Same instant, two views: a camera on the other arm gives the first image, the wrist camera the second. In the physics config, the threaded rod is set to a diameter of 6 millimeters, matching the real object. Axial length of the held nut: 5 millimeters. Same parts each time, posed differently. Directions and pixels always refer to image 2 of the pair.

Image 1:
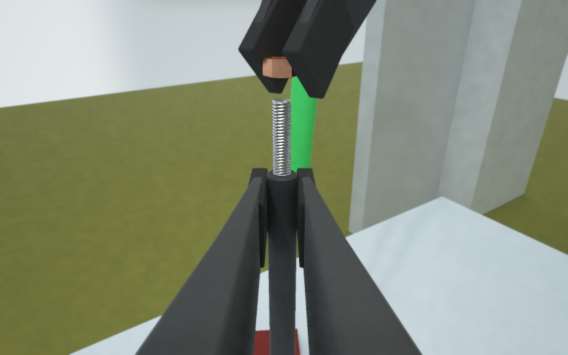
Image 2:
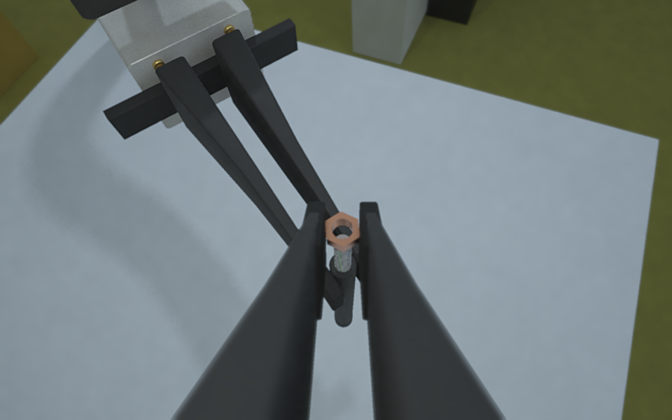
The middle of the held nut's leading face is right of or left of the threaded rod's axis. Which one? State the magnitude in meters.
0.0000 m

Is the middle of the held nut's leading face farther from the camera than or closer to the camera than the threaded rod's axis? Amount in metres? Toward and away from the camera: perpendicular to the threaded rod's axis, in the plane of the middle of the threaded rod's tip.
0.0000 m
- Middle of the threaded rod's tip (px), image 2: (342, 242)

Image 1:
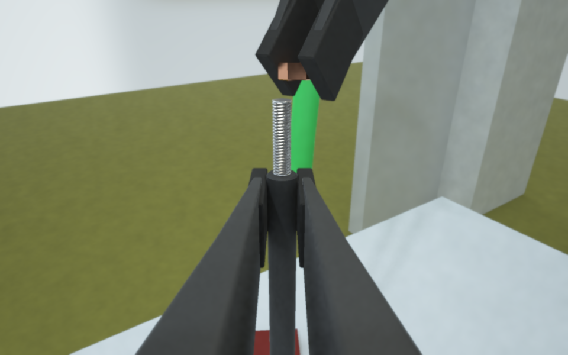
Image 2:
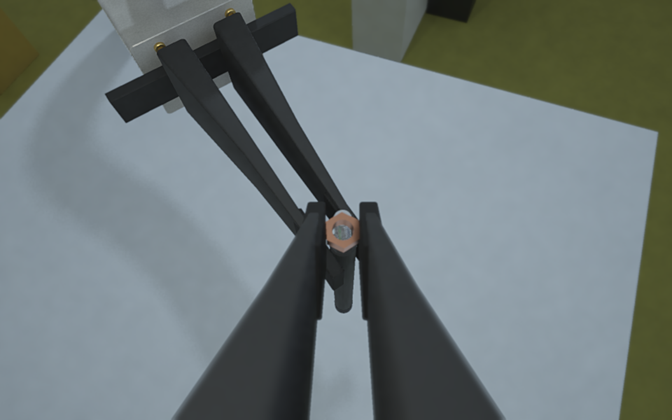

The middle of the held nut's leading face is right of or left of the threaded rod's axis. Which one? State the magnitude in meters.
0.0003 m left

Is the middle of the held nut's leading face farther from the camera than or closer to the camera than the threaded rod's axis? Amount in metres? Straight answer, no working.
0.0076 m closer
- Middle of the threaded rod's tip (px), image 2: (342, 217)

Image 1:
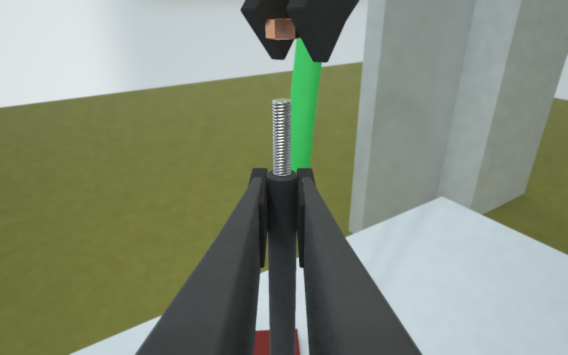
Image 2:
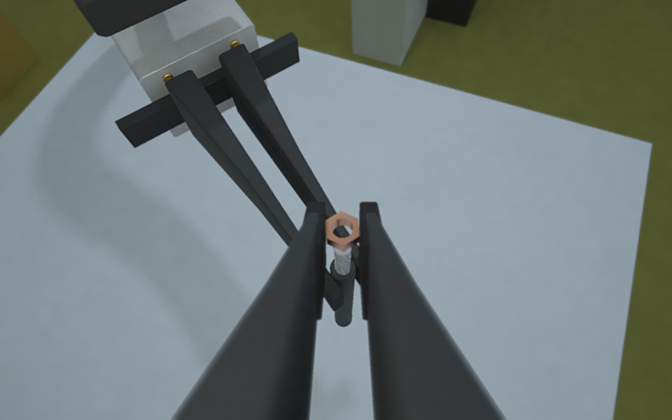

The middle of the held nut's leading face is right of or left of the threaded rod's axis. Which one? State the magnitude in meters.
0.0001 m right

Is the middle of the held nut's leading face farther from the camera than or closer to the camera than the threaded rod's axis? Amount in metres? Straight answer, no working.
0.0018 m closer
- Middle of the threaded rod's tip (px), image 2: (342, 247)

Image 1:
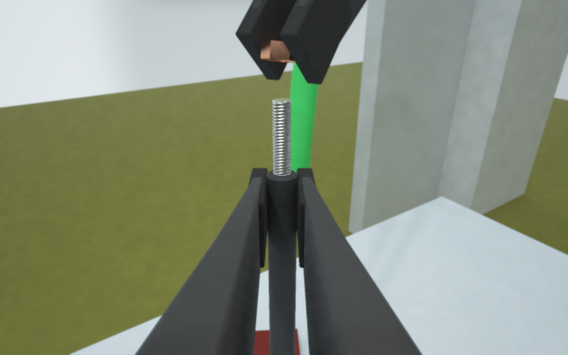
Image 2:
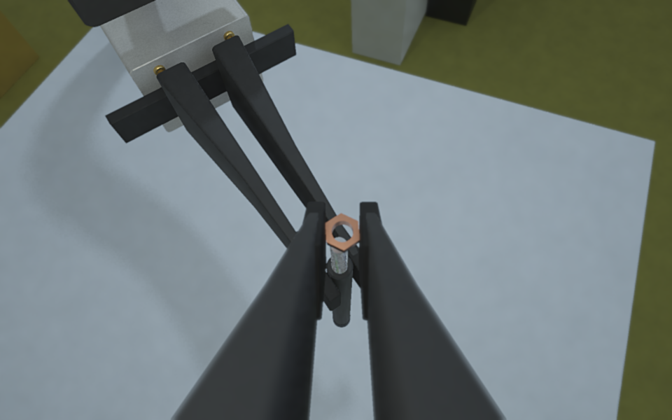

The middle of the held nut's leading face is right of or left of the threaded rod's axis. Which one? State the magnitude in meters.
0.0012 m right

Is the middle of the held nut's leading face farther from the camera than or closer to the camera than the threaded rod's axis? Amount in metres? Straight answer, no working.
0.0006 m closer
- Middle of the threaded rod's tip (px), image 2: (338, 245)
